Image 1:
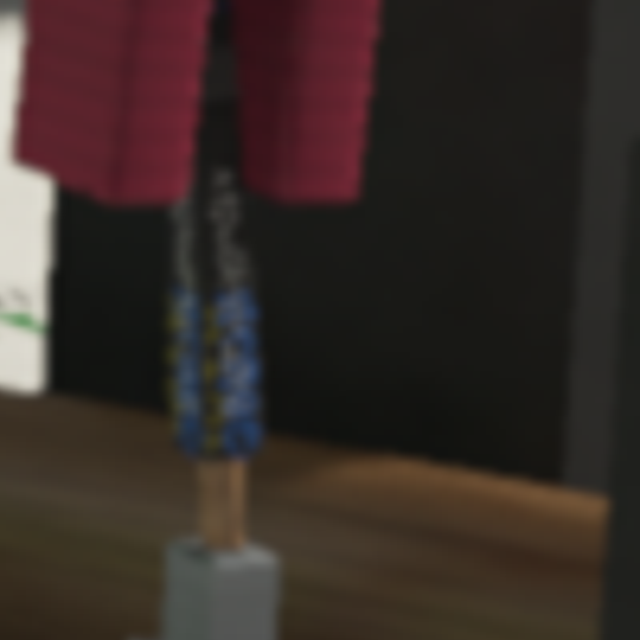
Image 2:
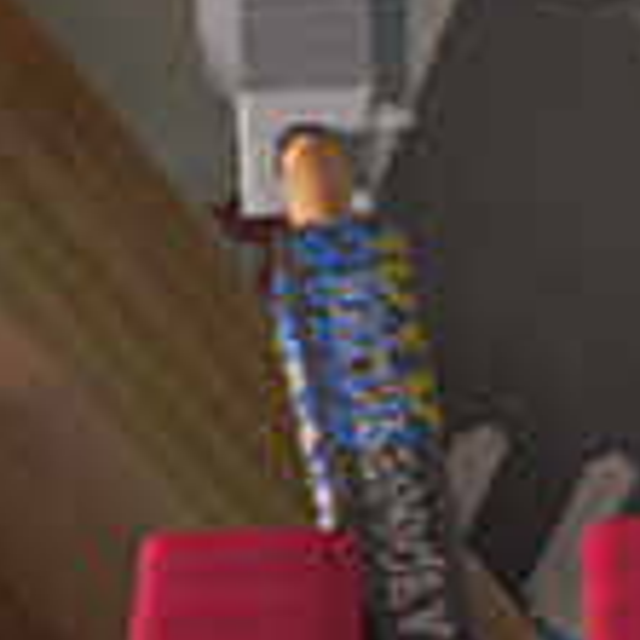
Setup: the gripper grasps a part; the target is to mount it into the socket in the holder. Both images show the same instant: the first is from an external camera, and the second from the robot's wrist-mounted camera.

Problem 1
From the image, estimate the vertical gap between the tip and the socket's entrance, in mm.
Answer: 0.3
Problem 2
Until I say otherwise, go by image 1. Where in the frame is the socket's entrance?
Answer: [223, 548]
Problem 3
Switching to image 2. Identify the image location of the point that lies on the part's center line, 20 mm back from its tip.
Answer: [376, 455]
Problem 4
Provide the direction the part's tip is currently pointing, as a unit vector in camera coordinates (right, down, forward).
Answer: [-0.21, -0.61, 0.77]
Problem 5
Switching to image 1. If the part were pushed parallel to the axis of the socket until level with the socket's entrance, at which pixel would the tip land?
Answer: [222, 548]
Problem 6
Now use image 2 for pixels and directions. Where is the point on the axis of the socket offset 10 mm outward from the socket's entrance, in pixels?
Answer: [312, 299]
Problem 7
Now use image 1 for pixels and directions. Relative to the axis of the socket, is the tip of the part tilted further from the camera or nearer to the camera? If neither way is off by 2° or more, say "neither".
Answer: Further
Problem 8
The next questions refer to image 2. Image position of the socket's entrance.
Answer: [308, 157]
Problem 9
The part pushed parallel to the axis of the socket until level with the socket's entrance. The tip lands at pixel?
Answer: [311, 158]
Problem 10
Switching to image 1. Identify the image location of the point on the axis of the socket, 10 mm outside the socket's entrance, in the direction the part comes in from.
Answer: [230, 430]
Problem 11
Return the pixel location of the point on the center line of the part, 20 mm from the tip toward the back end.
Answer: [212, 313]
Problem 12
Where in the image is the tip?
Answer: [222, 544]
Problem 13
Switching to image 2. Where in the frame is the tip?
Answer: [311, 162]
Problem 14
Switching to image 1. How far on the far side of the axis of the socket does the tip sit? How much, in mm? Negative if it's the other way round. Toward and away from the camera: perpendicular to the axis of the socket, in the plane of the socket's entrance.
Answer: 0.0
